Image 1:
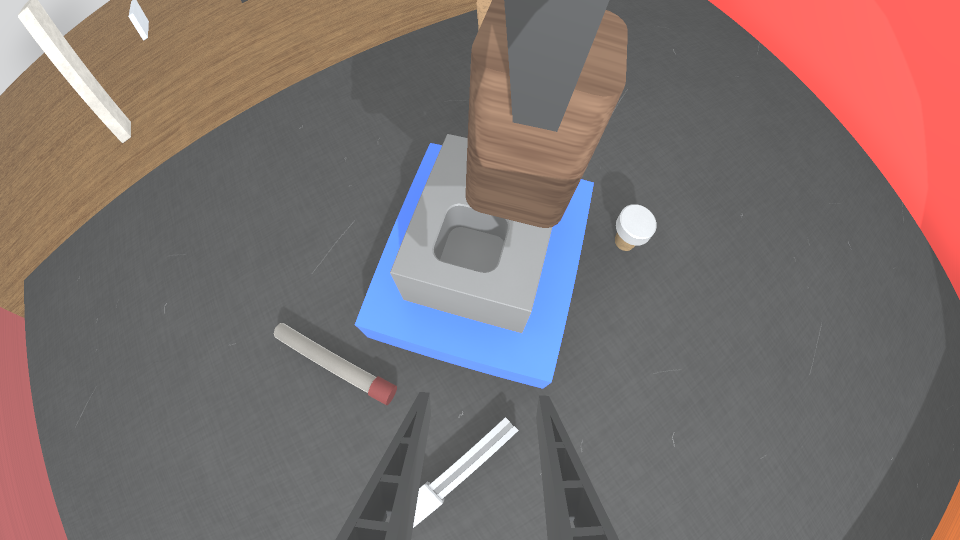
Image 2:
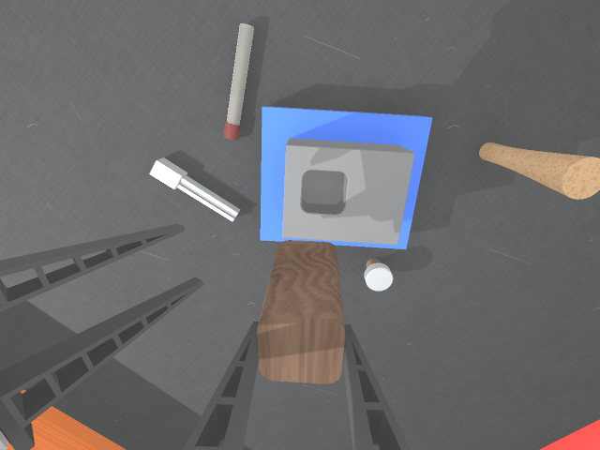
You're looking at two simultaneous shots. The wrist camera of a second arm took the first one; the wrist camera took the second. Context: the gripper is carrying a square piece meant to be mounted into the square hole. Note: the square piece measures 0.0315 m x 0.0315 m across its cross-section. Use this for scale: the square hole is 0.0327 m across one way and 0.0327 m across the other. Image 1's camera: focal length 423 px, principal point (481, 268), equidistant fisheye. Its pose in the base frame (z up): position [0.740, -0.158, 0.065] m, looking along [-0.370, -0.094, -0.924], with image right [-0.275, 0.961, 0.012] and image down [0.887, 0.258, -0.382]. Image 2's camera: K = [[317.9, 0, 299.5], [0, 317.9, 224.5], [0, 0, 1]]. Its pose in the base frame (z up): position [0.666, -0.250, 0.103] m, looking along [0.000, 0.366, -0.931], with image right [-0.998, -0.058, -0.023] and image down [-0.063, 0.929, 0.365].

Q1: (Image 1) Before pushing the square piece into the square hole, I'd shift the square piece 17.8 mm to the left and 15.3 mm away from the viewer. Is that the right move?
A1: Not yet. Swing the square piece's back end 2° to the left and 2° away from the viewer, pivoting on its leading end. Roll it 2° clockwise, as seen from its back end. Then make that move, and push it straight in.
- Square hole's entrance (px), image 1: (471, 236)
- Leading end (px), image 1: (520, 178)
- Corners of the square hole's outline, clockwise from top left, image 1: (450, 202), (511, 217), (494, 274), (429, 257)
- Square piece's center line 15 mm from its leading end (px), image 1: (527, 151)
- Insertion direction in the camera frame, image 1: [-0.01, 0.38, 0.92]
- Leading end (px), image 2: (306, 266)
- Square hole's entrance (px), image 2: (324, 193)
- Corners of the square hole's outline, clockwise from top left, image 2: (303, 169), (348, 172), (344, 215), (300, 212)
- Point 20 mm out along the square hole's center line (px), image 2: (325, 201)
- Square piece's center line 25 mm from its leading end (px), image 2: (304, 295)
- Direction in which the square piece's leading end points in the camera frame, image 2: [0.06, -0.41, 0.91]
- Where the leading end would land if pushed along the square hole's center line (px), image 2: (307, 218)
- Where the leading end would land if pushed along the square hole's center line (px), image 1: (505, 267)
